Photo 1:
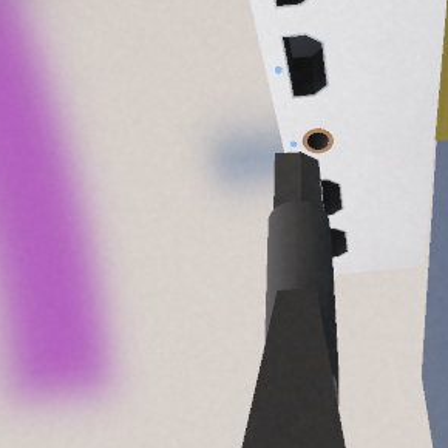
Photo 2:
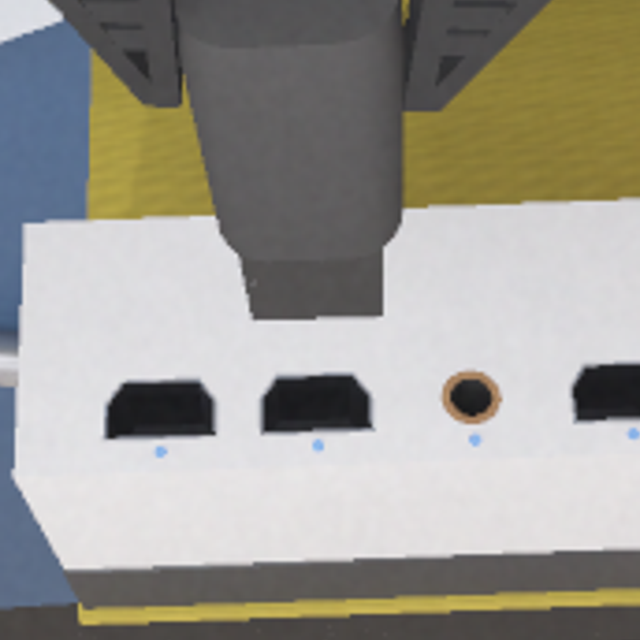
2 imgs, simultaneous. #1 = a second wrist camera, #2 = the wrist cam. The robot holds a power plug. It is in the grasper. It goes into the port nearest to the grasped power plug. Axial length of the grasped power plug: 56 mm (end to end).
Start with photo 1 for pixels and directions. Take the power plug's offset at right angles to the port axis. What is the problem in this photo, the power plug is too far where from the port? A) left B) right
A

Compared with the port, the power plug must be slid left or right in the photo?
Right

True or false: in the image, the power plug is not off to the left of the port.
False

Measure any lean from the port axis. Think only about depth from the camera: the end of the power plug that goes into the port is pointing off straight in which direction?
Away from the camera

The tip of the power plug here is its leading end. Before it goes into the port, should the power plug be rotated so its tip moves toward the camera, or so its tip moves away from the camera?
It should be rotated so its tip moves toward the camera.

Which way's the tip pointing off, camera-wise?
Away from the camera.

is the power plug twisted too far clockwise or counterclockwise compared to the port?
clockwise

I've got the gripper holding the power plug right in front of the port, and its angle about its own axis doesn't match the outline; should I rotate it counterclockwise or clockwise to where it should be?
Rotate it 3° counterclockwise.

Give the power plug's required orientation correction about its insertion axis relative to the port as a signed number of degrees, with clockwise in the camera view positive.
-3°
